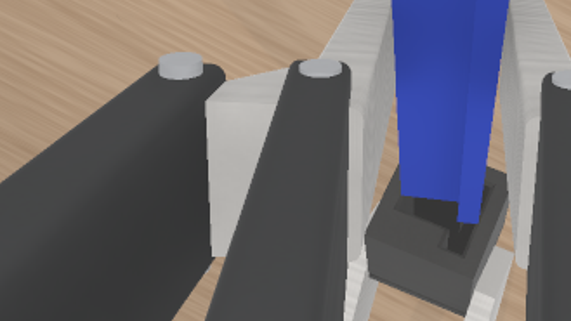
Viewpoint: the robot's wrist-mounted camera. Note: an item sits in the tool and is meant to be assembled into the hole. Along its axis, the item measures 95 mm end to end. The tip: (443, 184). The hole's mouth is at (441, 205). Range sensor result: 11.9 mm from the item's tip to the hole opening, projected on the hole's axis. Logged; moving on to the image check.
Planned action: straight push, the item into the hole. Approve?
No. Twist the item 16° clockwise, as seen from its tail end. Then guide it straight in.
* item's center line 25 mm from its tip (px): (445, 132)
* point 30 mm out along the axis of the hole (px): (445, 147)
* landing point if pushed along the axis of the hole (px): (441, 205)
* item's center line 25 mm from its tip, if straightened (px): (446, 132)
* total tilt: 1°
